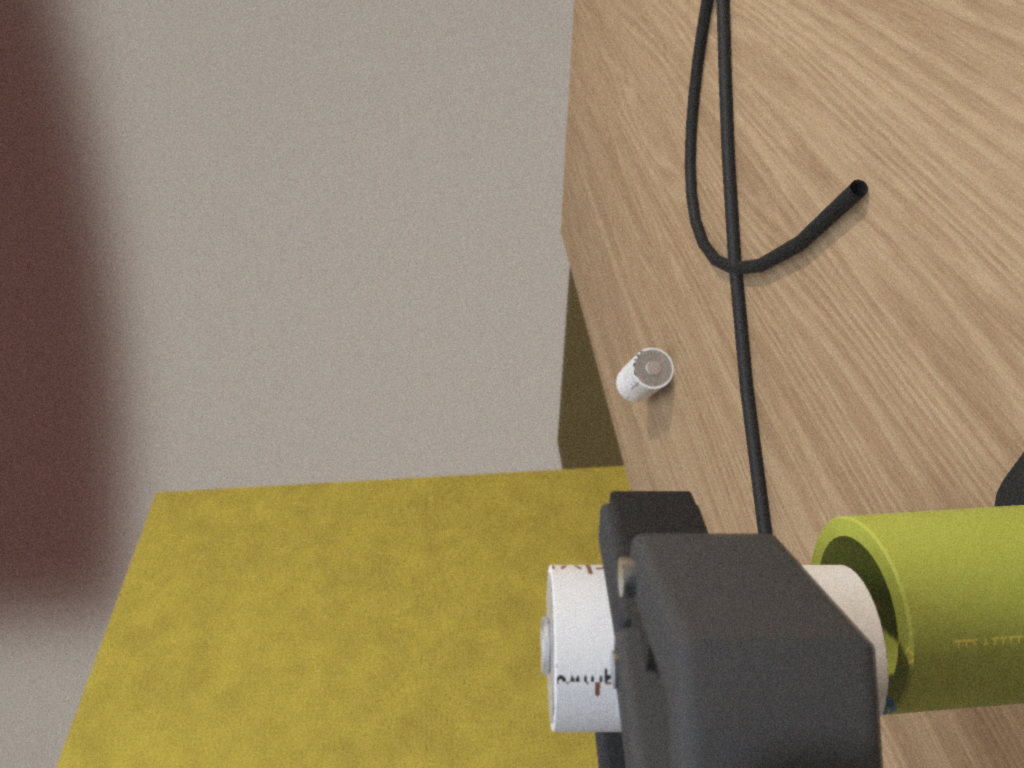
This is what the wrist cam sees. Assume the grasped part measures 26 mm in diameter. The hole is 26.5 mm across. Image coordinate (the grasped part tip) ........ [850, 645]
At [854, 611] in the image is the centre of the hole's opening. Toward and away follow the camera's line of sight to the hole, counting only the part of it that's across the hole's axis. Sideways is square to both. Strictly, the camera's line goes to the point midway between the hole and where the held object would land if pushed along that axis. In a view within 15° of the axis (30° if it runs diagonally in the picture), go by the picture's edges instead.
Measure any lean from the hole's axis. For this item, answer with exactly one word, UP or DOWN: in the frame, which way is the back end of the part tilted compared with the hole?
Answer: UP
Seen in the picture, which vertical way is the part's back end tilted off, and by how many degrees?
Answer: Up, 4°
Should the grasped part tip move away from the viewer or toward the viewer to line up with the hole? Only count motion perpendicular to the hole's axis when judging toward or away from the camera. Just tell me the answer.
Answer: Away
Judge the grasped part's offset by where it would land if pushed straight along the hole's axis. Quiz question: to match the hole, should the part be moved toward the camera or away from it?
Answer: Away from it
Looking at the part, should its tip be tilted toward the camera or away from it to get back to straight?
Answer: away
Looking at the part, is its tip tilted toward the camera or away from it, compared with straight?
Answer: toward
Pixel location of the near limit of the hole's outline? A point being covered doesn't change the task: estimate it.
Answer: [893, 607]
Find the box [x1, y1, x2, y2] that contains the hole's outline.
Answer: [818, 535, 898, 692]
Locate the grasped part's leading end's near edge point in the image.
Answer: [887, 644]
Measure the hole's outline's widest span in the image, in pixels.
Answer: 160
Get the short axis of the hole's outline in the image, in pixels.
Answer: 72
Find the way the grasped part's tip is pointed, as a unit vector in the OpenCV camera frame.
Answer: [1.00, 0.00, 0.00]
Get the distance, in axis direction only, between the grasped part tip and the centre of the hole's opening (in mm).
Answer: 5.1
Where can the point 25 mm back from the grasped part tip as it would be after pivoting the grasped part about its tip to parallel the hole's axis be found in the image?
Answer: [703, 656]
